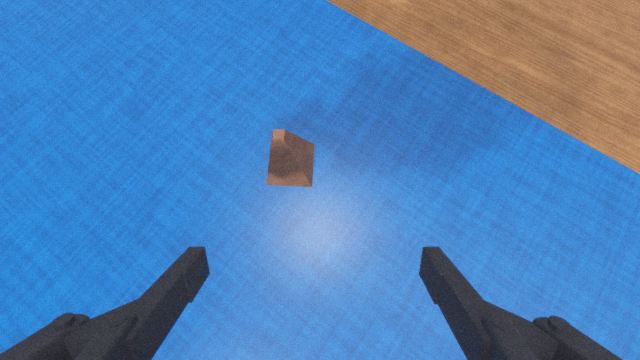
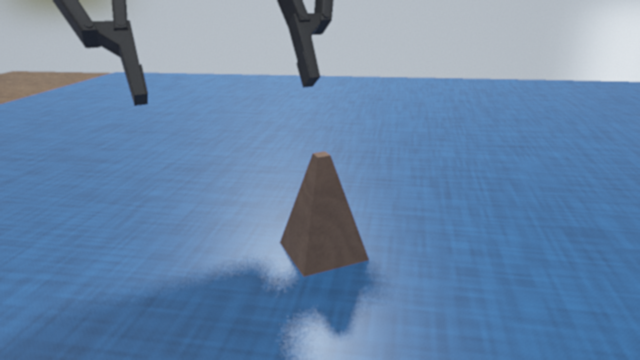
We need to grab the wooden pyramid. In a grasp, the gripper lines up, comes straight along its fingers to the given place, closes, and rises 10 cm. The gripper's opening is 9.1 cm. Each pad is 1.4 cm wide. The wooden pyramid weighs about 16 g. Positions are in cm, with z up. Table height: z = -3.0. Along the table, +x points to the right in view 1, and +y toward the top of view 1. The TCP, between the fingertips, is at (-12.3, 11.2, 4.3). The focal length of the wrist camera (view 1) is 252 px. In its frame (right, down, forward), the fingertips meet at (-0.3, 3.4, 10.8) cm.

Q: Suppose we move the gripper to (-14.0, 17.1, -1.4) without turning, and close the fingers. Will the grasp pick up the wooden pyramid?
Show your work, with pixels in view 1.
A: Open fingertips: (229, 171) and (358, 170)
Their height above the table: 1.6 cm
Way in: clear.
The fingers overlap it by 0.9 cm from their tips.
Width at the pads: 2.6 cm
Once gripped, the pads press on it about 20° from head-on.
Weight: about 16 g
Center of mass: (287, 157)
The pads can hold that.
Answer: Yes.
